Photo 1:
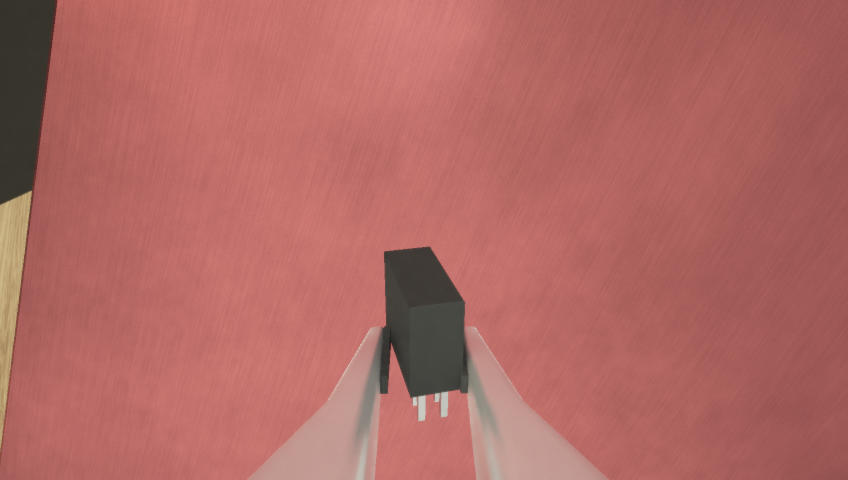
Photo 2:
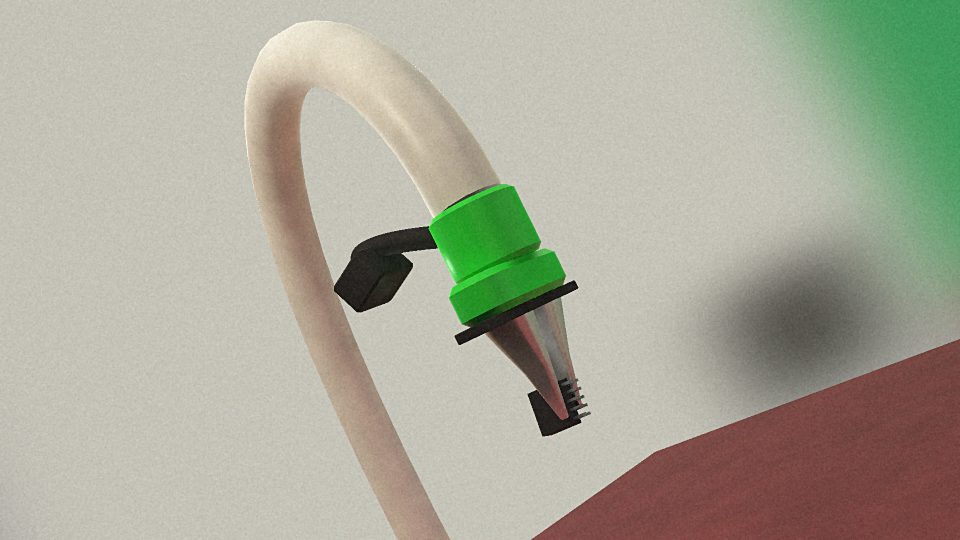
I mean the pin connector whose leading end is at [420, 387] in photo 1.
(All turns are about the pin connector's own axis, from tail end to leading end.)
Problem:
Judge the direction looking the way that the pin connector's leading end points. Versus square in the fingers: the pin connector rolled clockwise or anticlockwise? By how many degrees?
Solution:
Anticlockwise, 14°

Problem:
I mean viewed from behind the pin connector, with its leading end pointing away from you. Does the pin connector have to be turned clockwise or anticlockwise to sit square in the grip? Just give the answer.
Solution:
Clockwise

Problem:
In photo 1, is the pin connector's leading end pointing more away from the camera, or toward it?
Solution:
Away

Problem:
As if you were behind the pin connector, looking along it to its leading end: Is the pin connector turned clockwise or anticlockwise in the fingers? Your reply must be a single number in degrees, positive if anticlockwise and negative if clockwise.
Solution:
14

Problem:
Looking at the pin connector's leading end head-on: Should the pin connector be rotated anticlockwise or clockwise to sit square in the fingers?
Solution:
Anticlockwise
